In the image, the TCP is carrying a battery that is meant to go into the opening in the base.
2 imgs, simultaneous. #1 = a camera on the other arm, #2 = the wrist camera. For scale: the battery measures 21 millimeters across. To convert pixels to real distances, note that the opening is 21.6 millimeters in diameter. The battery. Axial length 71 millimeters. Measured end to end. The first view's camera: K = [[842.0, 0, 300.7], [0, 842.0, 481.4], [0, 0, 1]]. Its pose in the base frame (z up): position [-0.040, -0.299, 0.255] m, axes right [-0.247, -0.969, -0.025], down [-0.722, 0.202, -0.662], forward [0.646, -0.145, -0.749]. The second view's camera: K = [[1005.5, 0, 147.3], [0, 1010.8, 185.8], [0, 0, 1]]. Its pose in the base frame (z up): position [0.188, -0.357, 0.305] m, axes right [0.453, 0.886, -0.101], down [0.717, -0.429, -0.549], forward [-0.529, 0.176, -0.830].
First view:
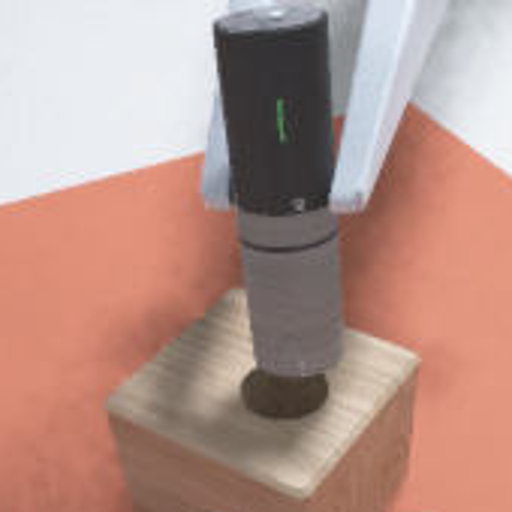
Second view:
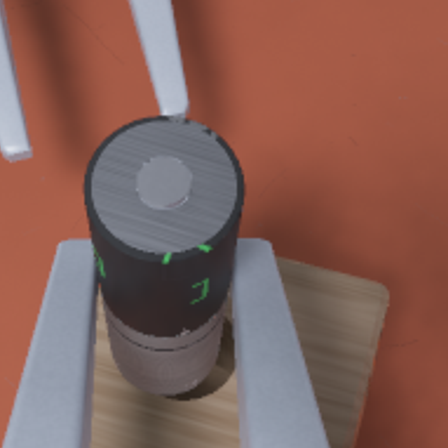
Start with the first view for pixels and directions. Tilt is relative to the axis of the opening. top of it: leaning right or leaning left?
left

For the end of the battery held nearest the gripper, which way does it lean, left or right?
left

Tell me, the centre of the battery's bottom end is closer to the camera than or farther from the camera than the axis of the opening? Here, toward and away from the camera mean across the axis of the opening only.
farther

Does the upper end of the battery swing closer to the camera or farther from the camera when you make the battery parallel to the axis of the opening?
closer

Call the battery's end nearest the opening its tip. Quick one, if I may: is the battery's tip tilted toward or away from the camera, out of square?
Toward
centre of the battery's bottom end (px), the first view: [299, 354]
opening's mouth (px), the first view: [284, 388]
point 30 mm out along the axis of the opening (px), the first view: [278, 284]
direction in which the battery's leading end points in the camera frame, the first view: [0.07, 0.77, 0.63]
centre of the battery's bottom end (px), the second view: [164, 341]
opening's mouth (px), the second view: [185, 349]
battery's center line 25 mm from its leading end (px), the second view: [164, 298]
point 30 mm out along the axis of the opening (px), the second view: [173, 278]
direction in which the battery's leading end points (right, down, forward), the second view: [0.02, 0.43, 0.90]
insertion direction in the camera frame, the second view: [0.10, 0.55, 0.83]
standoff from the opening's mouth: 9.3 mm
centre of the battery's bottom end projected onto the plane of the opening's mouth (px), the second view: [168, 361]
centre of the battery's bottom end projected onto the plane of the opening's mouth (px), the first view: [300, 384]

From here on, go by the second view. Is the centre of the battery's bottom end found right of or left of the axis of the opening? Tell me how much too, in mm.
3.7 mm left
